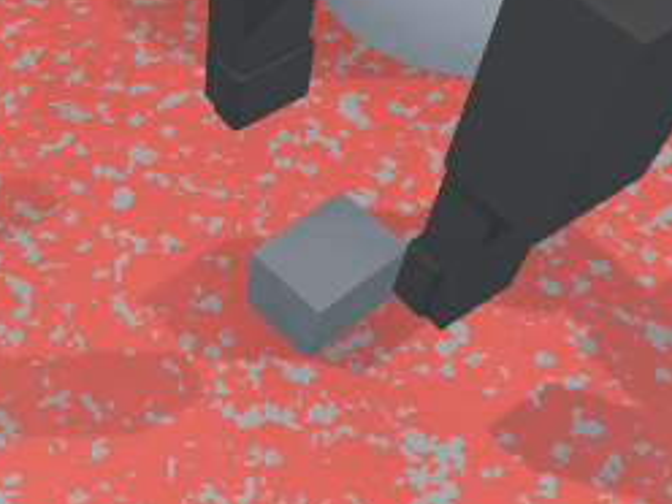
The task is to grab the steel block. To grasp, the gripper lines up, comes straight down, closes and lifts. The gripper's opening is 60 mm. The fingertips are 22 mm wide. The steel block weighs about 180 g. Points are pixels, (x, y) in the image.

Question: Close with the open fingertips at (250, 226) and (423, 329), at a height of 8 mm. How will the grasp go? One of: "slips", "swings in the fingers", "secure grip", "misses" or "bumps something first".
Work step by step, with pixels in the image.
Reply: Way in: clear.
The fingers overlap it by 15 mm from their tips.
Width at the pads: 31 mm
Once gripped, the pads press on it head-on.
Weight: about 180 g
Center of mass: (324, 274), 4 mm horizontally from the middle of where it's gripped
The pads can hold that.
Answer: secure grip
